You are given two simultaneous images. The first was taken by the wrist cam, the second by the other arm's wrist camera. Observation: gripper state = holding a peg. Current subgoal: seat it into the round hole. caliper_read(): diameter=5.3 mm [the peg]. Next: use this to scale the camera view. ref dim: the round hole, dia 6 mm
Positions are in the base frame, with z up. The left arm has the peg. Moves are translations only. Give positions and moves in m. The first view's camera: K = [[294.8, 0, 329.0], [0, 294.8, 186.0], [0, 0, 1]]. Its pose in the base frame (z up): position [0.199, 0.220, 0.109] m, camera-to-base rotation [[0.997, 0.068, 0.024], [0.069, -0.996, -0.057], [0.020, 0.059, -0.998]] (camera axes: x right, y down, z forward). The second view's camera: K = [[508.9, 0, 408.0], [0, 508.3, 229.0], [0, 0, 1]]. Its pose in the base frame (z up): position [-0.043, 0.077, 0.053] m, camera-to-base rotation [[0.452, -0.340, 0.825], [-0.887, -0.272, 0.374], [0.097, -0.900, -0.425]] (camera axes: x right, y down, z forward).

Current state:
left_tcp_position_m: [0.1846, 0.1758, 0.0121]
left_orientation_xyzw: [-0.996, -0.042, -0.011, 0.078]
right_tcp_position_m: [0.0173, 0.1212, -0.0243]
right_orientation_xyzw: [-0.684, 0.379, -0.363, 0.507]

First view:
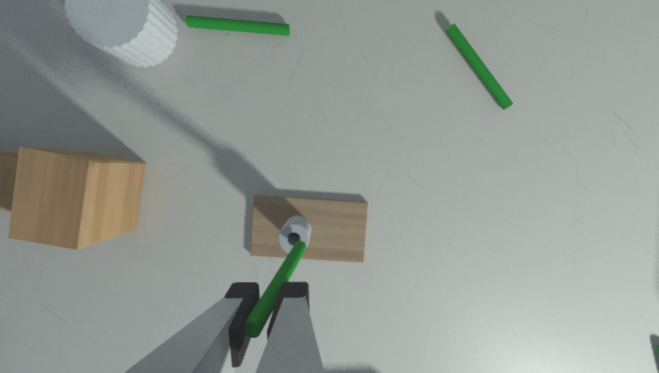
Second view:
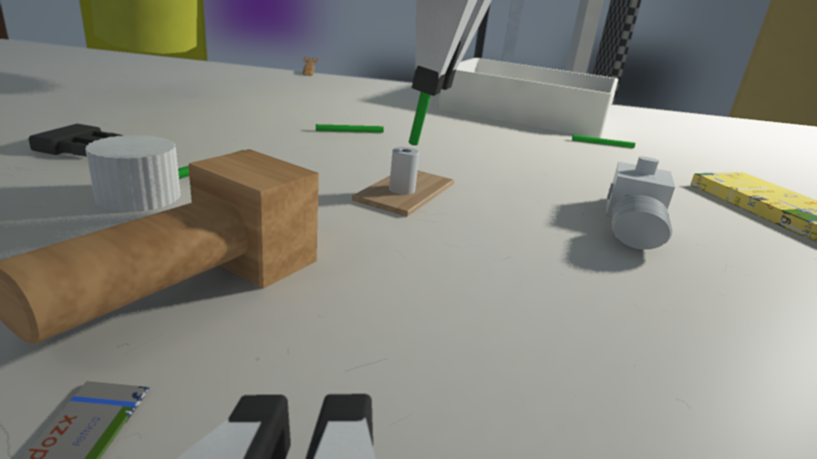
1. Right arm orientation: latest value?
[-0.684, 0.379, -0.363, 0.507]
